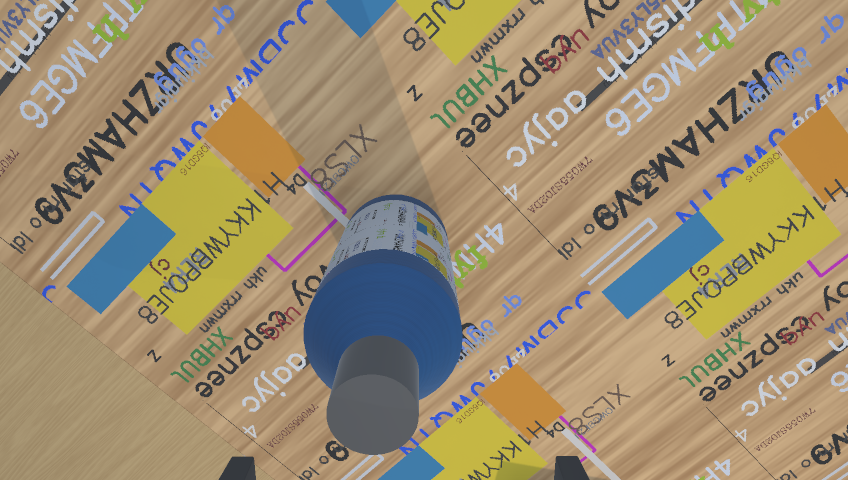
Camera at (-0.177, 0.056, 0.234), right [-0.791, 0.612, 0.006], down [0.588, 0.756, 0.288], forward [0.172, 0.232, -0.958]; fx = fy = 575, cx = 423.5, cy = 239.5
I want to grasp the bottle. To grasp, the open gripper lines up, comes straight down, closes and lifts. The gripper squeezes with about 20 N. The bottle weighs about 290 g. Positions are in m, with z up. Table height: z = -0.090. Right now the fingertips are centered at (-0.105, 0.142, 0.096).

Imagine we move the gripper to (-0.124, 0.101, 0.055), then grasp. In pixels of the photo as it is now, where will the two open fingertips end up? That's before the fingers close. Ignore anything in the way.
(246, 282) and (503, 282)

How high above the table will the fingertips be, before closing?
0.145 m

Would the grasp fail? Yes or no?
Yes
